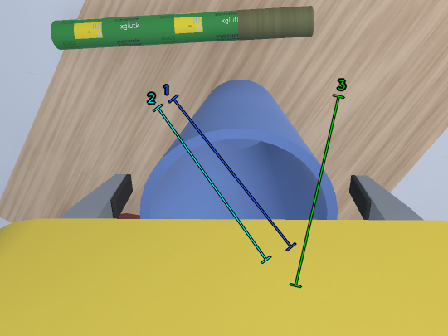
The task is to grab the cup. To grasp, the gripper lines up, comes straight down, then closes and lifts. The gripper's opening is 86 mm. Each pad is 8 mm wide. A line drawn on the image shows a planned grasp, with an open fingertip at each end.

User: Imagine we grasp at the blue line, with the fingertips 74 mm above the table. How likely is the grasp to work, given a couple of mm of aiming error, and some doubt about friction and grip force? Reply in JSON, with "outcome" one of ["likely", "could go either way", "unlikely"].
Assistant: {"outcome": "likely"}
